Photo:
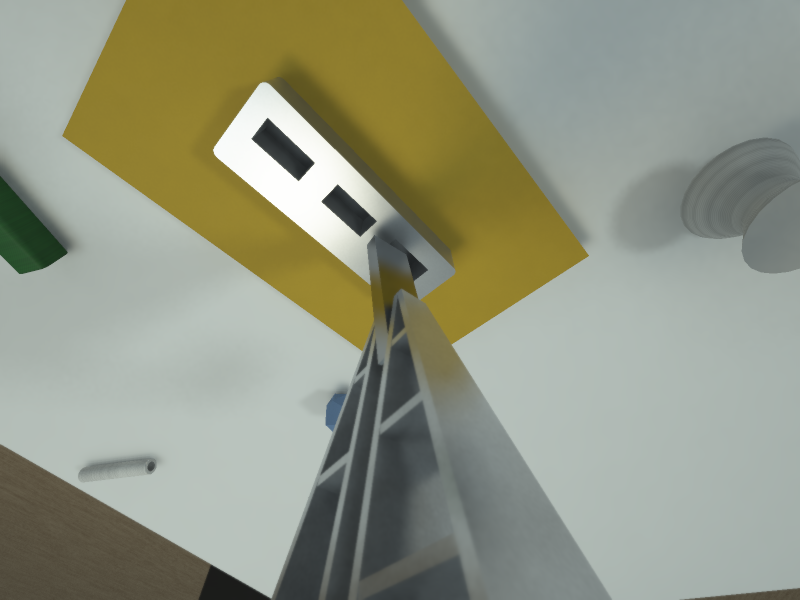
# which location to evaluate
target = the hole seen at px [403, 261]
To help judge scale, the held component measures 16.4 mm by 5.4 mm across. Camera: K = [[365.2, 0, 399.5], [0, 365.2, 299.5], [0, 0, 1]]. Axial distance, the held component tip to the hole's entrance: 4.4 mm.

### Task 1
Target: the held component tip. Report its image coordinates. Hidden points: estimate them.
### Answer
(386, 249)

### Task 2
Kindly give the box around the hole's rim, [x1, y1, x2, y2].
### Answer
[378, 238, 428, 282]

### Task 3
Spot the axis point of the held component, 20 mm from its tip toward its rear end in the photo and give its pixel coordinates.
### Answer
(391, 274)

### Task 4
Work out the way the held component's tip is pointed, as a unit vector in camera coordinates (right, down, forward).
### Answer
[-0.12, -0.59, 0.80]

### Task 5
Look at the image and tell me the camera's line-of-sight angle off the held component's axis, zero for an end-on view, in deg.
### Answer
28

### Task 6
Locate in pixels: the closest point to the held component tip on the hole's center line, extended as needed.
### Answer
(403, 266)

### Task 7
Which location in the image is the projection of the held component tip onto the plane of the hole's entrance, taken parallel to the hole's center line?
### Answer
(387, 244)

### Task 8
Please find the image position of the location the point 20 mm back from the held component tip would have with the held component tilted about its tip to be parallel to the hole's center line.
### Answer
(385, 274)

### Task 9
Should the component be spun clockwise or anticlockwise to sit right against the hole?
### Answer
clockwise

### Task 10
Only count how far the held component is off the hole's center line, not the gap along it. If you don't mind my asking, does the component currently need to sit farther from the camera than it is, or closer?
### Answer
farther

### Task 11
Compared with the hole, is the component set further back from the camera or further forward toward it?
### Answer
Further forward
